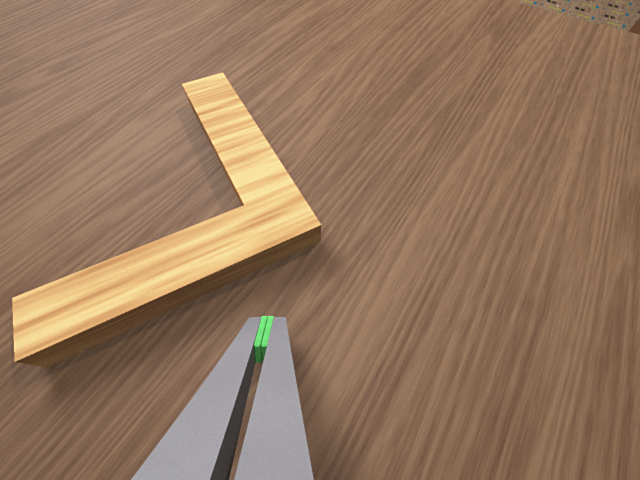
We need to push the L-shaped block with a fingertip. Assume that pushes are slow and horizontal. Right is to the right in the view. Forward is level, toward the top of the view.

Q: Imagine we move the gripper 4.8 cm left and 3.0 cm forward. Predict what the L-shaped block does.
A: It slides, and turns clockwise by about 15° (seen from above).

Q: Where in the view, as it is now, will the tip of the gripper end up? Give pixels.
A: (174, 260)

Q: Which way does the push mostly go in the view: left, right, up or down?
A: left

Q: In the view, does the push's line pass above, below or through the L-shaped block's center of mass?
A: Below it

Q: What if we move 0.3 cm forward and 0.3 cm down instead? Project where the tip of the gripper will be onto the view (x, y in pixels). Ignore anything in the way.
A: (270, 318)
